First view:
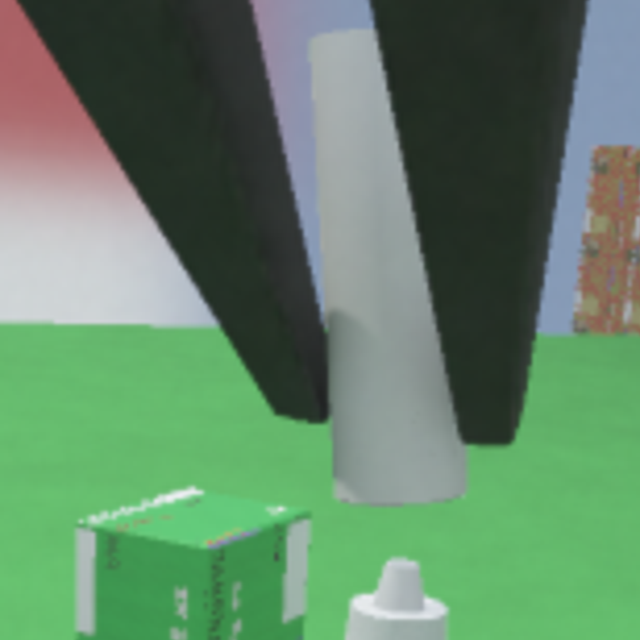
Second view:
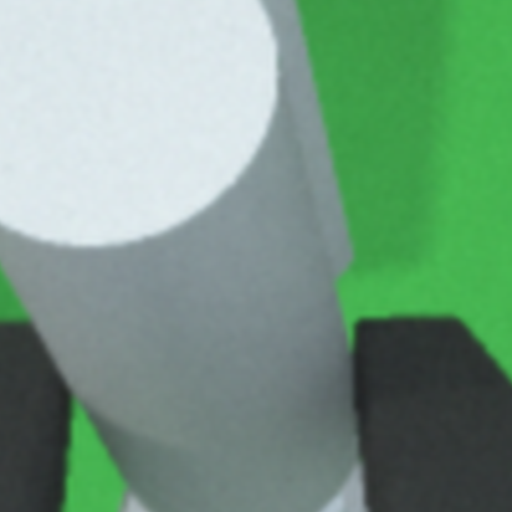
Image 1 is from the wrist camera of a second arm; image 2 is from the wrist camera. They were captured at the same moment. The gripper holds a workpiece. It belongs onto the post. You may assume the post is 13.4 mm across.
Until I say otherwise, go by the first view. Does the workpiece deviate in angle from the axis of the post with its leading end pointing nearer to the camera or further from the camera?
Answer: Nearer
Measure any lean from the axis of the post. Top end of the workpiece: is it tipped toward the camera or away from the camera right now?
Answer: away
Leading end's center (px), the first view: (401, 495)
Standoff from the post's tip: 8.2 mm
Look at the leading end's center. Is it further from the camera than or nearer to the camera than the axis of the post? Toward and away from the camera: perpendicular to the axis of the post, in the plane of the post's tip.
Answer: Further
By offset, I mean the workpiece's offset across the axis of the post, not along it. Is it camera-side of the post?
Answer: No.
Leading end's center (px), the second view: (237, 422)
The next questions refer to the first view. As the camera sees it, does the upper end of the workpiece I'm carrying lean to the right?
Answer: No
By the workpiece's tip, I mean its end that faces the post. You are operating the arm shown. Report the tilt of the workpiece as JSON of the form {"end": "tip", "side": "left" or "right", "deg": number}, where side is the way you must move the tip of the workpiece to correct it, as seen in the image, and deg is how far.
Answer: {"end": "tip", "side": "left", "deg": 7}
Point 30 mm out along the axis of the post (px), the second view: (262, 326)
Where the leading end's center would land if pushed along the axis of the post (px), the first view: (396, 559)
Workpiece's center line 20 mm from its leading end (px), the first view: (394, 327)
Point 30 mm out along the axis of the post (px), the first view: (422, 314)
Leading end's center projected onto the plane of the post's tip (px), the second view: (237, 459)
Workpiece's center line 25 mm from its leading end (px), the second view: (182, 284)
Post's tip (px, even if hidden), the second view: (255, 477)
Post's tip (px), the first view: (402, 563)
